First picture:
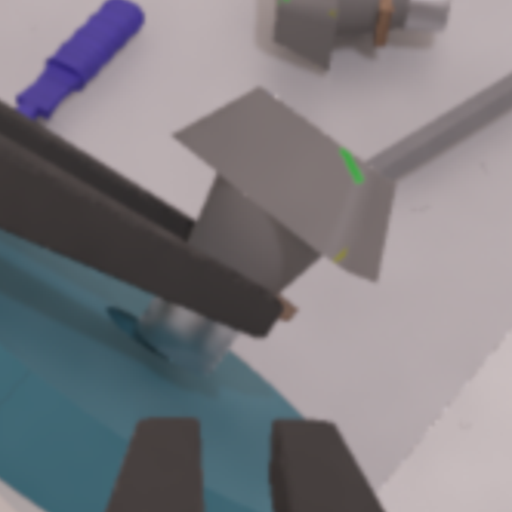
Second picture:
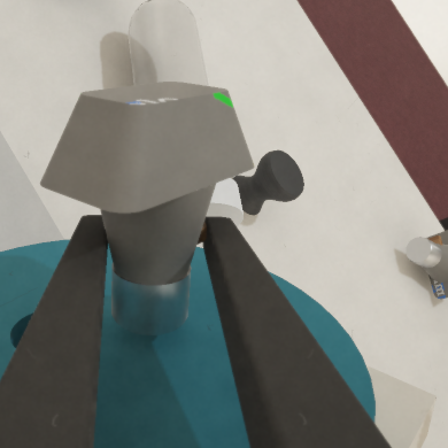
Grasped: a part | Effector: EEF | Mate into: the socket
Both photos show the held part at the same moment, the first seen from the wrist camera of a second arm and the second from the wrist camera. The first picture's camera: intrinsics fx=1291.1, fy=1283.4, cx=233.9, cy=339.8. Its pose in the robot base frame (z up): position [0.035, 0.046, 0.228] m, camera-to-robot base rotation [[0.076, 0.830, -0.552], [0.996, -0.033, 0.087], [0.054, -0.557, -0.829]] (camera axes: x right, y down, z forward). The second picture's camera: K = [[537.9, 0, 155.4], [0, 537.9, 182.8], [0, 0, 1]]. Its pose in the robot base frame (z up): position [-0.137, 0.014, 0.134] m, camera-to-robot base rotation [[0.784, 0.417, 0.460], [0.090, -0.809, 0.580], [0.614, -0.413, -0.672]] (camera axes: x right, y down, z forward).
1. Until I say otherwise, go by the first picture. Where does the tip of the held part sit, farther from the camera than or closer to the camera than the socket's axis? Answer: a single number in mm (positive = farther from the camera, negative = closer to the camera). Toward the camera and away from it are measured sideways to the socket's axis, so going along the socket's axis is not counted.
-18
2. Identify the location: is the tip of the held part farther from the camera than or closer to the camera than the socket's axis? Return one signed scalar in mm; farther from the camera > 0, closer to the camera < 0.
-18
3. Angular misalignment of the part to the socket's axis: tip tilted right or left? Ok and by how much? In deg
0.0 deg
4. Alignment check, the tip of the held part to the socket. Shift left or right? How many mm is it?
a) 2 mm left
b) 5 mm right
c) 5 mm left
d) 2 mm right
c
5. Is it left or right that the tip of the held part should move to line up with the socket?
Left
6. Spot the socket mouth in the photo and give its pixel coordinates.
(145, 334)
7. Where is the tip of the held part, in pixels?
(172, 349)
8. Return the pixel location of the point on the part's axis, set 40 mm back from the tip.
(318, 148)
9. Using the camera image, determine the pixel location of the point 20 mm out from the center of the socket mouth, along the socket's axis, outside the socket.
(211, 243)
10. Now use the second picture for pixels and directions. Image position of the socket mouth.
(54, 331)
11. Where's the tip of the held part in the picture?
(149, 314)
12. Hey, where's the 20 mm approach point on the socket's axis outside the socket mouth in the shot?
(52, 236)
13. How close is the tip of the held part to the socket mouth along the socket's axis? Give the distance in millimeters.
5 mm
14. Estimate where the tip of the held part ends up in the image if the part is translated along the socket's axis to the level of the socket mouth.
(148, 334)
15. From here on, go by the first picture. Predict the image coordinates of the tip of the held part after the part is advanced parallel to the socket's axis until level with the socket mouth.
(156, 371)
